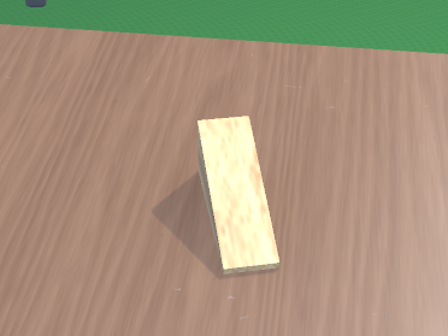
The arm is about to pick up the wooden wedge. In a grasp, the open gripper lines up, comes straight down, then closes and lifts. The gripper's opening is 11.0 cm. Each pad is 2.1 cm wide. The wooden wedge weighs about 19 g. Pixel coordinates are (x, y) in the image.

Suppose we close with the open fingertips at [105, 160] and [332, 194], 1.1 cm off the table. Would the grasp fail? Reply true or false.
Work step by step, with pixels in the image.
Way in: clear.
The fingers overlap it by 1.8 cm from their tips.
Width at the pads: 3.2 cm
Once gripped, the pads press on it head-on.
Weight: about 19 g
Center of mass: [232, 185], 0.5 cm horizontally from the middle of where it's gripped
The pads can hold that.
Answer: false
